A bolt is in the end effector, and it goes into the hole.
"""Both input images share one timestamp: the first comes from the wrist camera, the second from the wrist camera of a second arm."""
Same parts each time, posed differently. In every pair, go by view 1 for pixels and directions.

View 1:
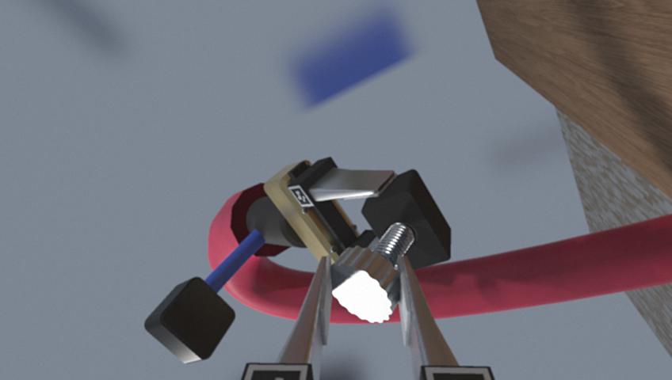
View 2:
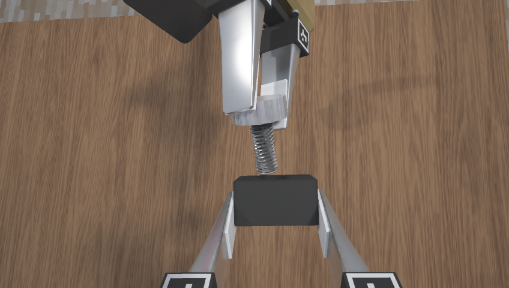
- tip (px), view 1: [402, 232]
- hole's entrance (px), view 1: [401, 236]

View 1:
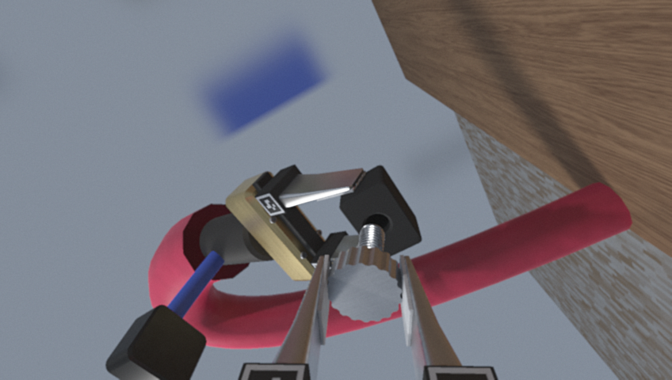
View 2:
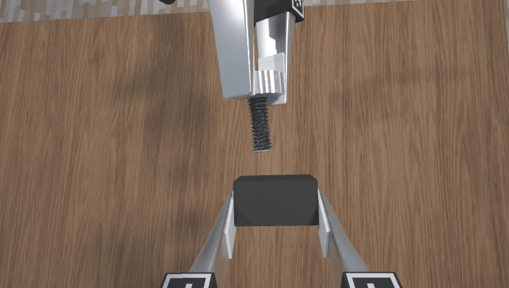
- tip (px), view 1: [372, 234]
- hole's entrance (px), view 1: [377, 225]
